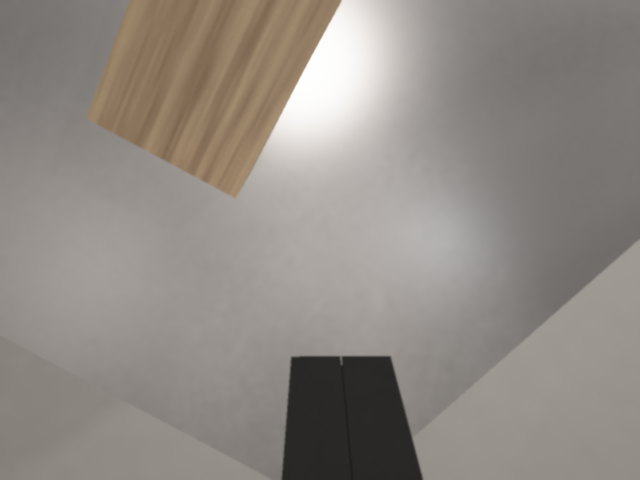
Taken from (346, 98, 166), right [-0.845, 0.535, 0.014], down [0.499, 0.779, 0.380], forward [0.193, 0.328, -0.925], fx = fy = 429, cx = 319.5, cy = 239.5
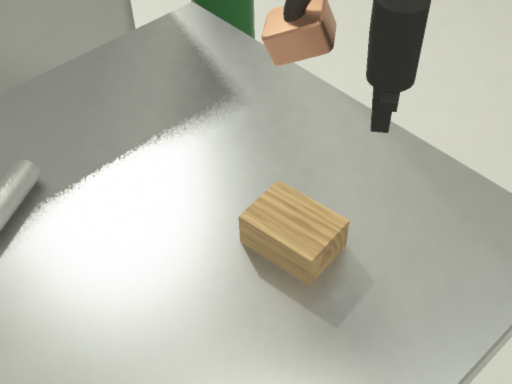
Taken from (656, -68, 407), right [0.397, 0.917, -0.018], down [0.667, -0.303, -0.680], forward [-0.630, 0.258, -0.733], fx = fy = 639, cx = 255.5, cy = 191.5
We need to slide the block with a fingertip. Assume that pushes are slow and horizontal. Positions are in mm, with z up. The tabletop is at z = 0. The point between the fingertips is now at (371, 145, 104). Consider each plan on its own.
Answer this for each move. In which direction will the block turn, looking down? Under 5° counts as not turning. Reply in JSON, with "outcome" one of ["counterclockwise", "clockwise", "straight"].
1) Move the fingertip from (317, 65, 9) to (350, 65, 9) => {"outcome": "counterclockwise"}
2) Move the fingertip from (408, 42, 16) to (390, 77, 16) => {"outcome": "counterclockwise"}
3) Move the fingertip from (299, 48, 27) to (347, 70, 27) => {"outcome": "straight"}
